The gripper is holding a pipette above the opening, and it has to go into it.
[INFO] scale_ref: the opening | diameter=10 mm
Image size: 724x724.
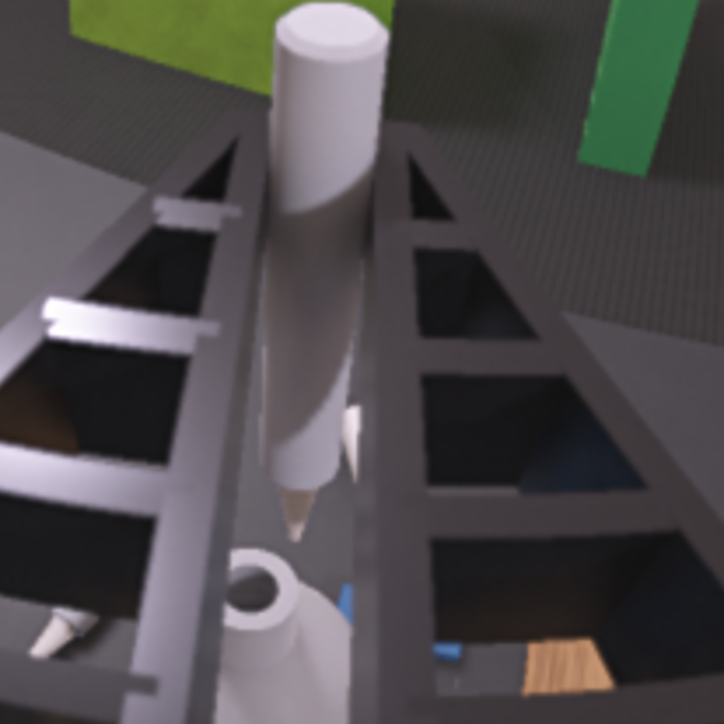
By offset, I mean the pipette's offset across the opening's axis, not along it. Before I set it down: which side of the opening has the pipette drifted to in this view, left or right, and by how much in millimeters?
Right, 6.9 millimeters
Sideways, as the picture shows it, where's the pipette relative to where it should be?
Too far right
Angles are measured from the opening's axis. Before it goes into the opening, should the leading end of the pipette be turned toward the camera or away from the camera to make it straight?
away
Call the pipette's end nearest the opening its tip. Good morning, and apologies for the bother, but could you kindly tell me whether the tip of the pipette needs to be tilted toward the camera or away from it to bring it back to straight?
Away
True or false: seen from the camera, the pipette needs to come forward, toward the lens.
False
